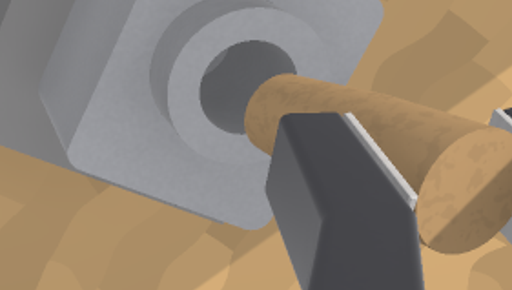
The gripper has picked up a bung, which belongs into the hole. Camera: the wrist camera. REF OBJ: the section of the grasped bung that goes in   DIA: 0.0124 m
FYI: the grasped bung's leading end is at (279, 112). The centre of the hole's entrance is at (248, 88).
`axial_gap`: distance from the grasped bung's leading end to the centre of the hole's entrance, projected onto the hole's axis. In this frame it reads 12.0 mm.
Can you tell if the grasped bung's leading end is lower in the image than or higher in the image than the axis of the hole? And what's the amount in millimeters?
0 mm

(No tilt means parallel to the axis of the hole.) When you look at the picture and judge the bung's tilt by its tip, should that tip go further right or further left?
The tip should go further right.

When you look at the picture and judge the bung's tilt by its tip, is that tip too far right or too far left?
The tip is too far left.
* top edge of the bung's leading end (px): (284, 73)
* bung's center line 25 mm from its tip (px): (435, 177)
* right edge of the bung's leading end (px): (312, 109)
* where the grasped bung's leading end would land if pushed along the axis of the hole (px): (248, 87)
